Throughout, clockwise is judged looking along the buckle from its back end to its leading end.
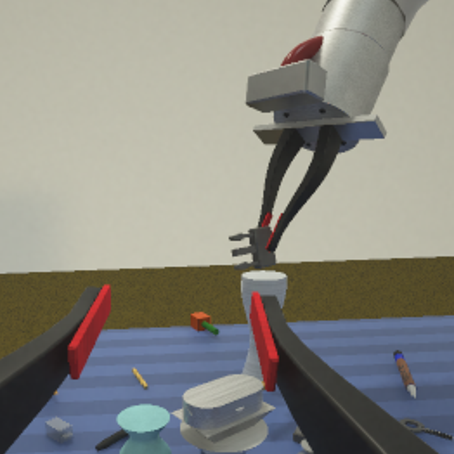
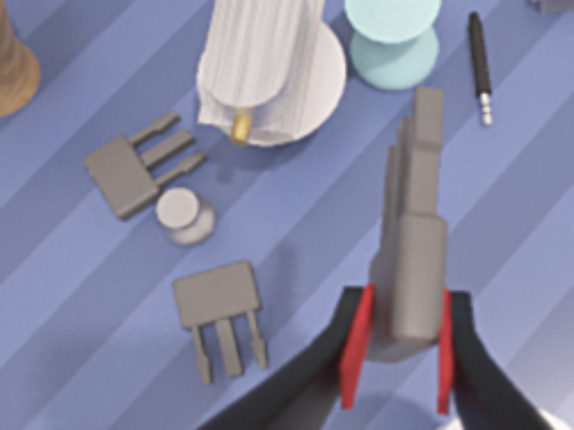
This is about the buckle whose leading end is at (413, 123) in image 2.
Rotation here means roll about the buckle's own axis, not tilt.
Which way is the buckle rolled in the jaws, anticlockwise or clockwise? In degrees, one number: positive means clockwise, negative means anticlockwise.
14
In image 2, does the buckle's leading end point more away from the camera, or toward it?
Away
